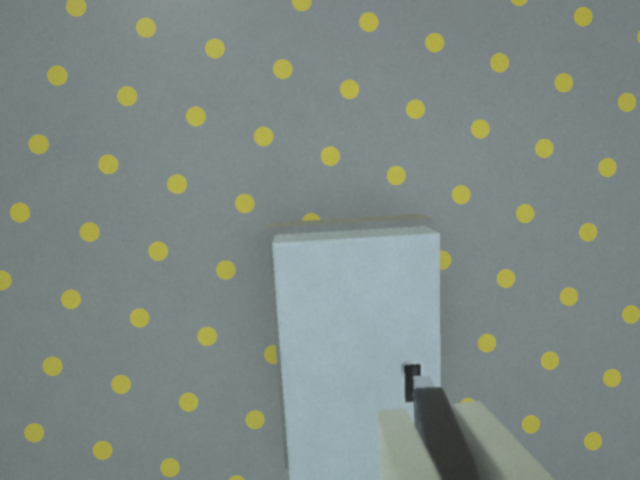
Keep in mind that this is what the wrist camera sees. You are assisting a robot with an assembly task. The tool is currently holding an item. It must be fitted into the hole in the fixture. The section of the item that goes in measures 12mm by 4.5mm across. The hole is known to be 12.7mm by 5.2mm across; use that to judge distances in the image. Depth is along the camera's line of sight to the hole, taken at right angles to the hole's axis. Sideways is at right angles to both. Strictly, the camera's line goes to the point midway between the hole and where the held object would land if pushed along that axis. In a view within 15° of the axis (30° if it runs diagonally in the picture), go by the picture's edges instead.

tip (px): [422, 396]
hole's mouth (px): [412, 383]
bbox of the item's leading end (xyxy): [413, 375, 431, 417]
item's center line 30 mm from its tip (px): [443, 461]
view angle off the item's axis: 26 deg
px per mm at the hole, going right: 3.2
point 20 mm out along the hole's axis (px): [432, 421]
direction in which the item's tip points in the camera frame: [0.09, -0.09, 0.99]
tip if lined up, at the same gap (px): [424, 405]
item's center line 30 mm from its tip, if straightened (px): [462, 471]
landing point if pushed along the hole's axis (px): [411, 374]

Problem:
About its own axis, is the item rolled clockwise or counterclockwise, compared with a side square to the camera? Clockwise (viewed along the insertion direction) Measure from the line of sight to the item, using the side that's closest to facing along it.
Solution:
clockwise

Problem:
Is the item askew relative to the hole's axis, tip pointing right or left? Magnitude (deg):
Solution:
right, 5 deg

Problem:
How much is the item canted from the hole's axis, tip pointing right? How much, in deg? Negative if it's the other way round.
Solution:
5

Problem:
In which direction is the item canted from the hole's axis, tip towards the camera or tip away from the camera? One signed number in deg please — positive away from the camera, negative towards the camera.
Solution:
8

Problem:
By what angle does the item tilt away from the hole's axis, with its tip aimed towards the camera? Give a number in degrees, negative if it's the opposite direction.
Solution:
-8

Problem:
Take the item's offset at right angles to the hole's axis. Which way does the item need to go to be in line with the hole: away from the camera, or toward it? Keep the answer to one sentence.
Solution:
It needs to go away from the camera.

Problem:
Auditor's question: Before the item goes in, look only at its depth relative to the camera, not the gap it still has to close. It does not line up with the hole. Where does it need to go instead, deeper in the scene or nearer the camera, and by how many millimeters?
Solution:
Deeper in the scene, 2.7 mm
